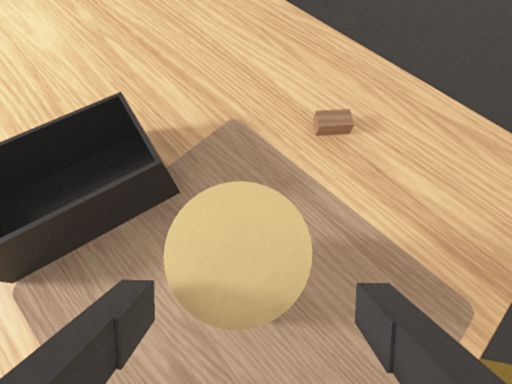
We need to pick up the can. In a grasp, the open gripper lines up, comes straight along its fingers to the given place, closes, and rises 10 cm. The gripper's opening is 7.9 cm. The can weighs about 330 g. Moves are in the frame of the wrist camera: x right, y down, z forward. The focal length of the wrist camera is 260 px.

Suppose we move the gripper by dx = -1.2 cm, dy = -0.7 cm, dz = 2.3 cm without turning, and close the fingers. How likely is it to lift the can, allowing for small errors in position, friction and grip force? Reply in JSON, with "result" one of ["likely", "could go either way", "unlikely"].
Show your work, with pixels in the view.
Open fingertips: (149, 264) and (312, 267)
Their height above the table: 10.9 cm
Way in: clear.
The fingers overlap it by 2.0 cm from their tips.
Width at the pads: 6.5 cm
Once gripped, the pads press on it head-on.
Weight: about 330 g
Center of mass: (243, 268)
The pads can hold that.
Answer: {"result": "likely"}

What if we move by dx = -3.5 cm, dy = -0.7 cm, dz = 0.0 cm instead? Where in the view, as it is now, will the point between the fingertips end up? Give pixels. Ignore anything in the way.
(166, 282)

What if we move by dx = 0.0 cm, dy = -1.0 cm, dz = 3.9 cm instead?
(255, 253)

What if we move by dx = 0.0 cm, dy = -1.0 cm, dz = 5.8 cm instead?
(255, 244)

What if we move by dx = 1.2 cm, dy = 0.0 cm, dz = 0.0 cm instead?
(284, 301)

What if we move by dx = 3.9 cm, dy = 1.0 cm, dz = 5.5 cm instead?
(320, 278)

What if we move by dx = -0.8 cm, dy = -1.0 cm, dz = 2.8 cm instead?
(239, 258)

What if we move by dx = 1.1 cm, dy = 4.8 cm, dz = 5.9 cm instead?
(273, 339)
